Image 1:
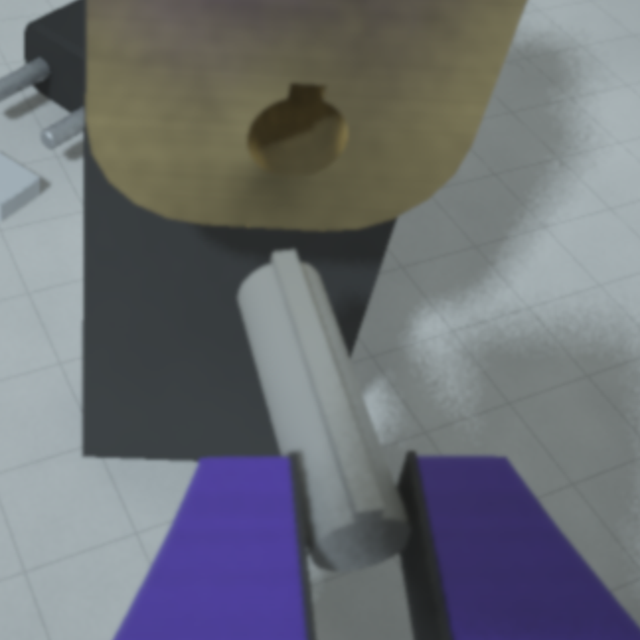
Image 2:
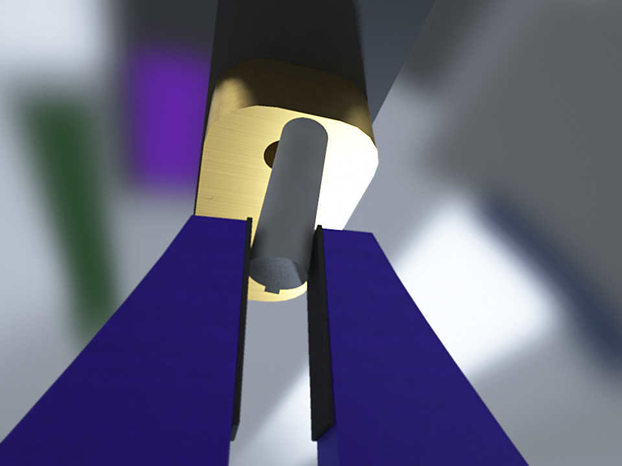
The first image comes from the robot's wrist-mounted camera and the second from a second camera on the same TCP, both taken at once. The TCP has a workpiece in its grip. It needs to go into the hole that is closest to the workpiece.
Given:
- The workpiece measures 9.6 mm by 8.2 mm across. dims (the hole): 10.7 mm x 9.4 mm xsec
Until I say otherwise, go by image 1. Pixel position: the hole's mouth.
[297, 138]
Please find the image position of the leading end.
[279, 291]
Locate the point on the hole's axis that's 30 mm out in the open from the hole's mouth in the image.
[331, 395]
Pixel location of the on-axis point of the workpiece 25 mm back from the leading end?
[350, 512]
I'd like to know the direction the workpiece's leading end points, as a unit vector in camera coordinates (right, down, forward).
[-0.16, -0.74, 0.65]
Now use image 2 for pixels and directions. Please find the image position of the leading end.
[305, 137]
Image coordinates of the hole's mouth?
[286, 156]
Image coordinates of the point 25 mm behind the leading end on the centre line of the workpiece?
[280, 254]
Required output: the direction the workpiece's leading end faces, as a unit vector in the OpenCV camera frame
[0.12, -0.78, 0.62]
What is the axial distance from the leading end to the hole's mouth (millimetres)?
7.8 mm
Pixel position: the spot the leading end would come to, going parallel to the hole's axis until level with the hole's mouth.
[303, 108]
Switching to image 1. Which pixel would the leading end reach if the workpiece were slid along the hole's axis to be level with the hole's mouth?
[274, 235]
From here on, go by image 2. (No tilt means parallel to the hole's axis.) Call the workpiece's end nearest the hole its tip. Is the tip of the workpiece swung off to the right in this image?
Yes.
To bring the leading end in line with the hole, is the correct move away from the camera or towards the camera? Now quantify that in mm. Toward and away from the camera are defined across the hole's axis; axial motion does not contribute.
away, 12.1 mm
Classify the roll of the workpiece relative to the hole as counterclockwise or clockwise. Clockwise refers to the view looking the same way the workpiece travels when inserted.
counterclockwise
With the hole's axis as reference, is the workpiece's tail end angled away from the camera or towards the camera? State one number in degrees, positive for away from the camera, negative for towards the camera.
-1
